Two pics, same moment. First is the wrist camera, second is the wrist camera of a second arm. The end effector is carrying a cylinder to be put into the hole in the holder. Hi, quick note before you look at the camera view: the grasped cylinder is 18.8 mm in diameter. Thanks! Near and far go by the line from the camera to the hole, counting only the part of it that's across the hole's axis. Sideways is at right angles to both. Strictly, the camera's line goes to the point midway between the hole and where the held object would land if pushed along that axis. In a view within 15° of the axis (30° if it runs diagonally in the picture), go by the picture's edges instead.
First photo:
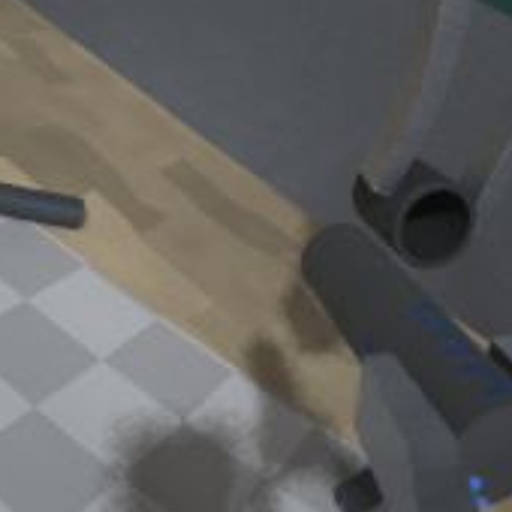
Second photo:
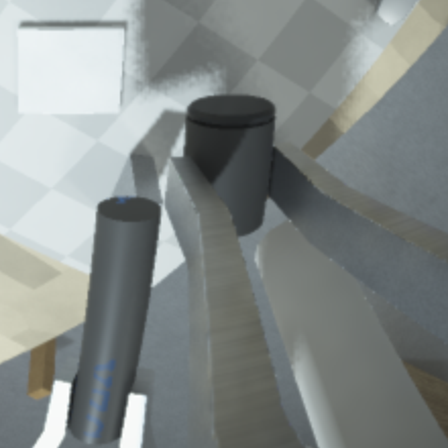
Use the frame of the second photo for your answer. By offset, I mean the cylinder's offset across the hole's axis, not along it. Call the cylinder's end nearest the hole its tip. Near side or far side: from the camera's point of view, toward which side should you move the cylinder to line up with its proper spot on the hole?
Near side
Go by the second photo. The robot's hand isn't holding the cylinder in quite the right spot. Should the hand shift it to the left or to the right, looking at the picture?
It should shift it to the right.
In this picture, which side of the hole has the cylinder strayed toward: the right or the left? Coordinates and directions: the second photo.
It has strayed toward the left.
